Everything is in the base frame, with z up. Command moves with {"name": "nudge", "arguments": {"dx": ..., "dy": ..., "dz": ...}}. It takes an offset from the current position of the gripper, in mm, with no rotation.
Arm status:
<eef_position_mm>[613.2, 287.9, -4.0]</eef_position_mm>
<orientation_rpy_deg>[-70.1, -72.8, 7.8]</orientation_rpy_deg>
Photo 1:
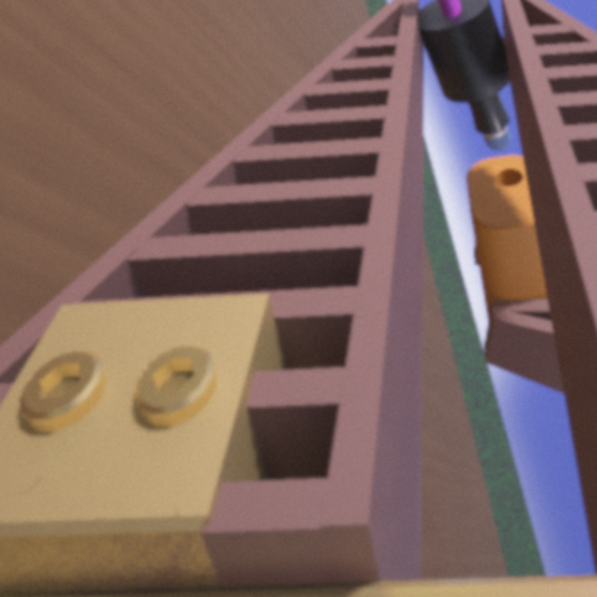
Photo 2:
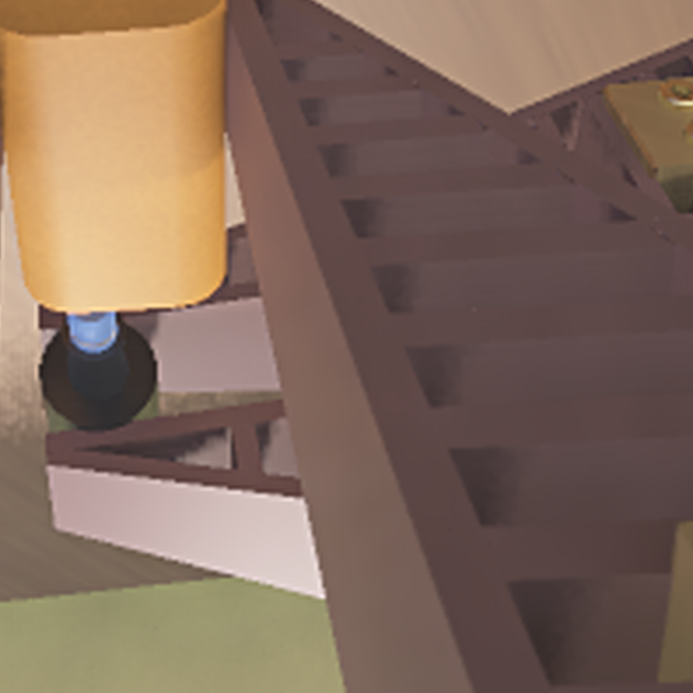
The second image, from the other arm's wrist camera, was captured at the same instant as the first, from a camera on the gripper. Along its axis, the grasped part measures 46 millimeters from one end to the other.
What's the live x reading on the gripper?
613.2
